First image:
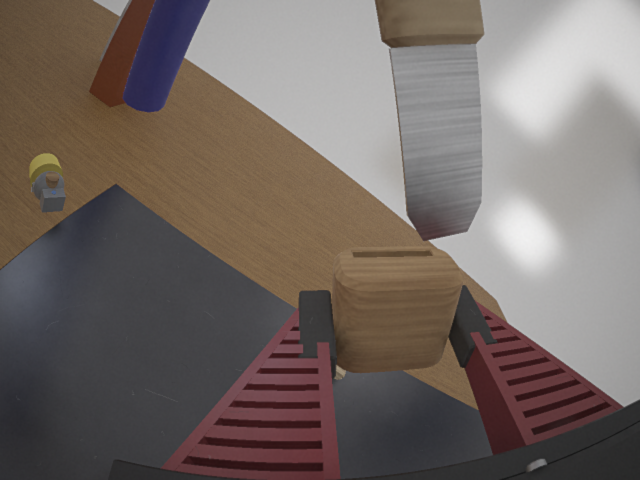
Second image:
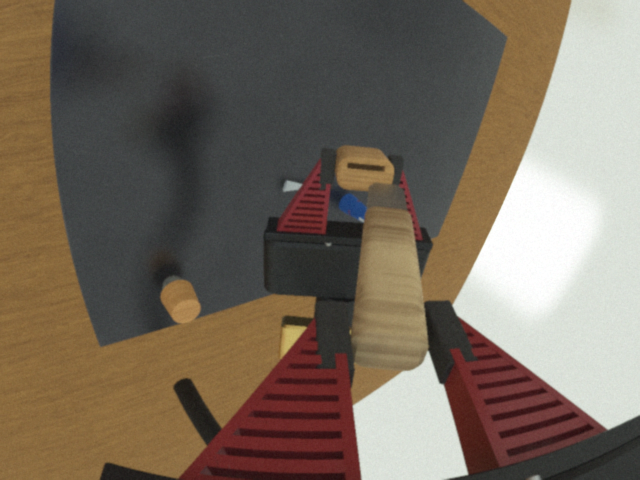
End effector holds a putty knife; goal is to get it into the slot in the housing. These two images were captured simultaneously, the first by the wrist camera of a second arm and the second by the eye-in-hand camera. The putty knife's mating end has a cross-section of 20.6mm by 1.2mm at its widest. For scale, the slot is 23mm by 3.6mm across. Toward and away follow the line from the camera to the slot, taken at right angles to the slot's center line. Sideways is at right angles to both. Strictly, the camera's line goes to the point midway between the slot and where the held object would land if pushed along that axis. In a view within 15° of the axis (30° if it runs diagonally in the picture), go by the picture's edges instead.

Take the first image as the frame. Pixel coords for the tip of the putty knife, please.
[445, 236]

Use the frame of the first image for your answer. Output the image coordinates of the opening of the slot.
[393, 253]

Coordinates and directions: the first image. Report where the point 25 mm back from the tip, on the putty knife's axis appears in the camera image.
[443, 142]

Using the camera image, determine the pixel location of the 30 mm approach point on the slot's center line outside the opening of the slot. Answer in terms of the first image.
[403, 146]

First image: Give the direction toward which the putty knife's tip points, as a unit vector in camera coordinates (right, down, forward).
[0.17, 0.86, 0.48]

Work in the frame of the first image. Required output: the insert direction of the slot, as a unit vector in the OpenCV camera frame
[-0.02, 0.90, 0.43]

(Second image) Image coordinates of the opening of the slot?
[366, 167]

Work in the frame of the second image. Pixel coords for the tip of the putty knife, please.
[386, 184]

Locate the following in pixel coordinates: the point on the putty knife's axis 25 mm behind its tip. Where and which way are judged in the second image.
[386, 200]

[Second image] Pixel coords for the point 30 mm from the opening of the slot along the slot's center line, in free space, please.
[375, 183]

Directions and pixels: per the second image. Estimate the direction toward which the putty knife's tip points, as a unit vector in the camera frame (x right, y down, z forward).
[0.15, -0.50, 0.85]

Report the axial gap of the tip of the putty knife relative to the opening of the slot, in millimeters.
8

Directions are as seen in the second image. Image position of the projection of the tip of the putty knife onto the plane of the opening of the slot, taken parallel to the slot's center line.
[383, 179]

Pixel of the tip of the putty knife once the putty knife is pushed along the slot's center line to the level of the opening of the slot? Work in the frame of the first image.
[440, 263]

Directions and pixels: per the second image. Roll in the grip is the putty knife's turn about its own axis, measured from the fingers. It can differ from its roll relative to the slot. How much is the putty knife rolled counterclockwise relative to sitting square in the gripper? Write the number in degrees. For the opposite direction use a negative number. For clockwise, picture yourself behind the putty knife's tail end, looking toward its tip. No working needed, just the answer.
0.2

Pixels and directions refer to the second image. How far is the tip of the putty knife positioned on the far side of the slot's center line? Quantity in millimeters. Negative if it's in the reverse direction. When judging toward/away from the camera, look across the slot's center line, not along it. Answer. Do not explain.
12

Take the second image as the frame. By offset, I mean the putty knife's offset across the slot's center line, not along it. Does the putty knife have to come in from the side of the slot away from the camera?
Yes

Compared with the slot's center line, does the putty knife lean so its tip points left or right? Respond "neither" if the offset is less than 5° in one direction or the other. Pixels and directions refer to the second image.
Right

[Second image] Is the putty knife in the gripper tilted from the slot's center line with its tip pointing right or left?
Right

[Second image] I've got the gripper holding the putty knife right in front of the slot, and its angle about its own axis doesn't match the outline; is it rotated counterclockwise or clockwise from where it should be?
It's rotated 2.7° counterclockwise from where it should be.
